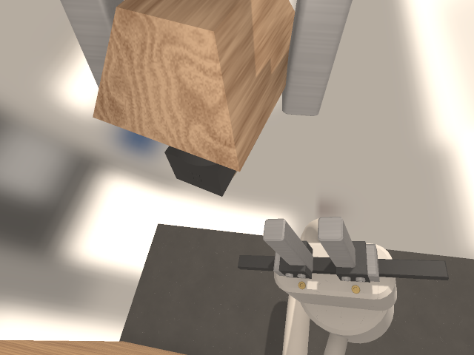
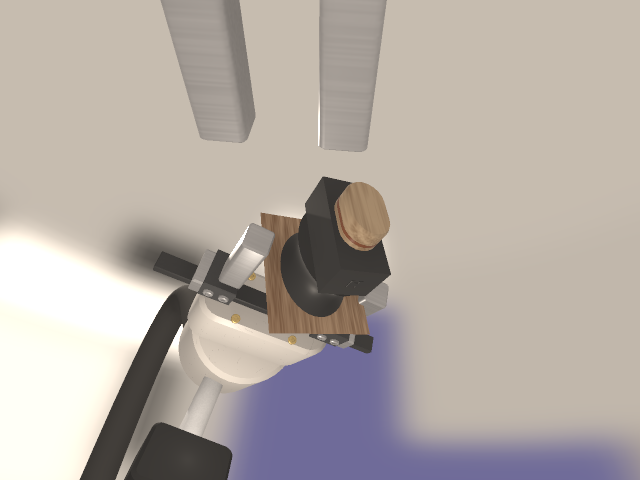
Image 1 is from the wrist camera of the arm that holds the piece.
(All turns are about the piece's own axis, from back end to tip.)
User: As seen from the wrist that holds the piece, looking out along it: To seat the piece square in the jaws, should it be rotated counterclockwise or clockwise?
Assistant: Counterclockwise
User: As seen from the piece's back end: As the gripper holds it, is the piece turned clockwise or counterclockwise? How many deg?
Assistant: 19° clockwise
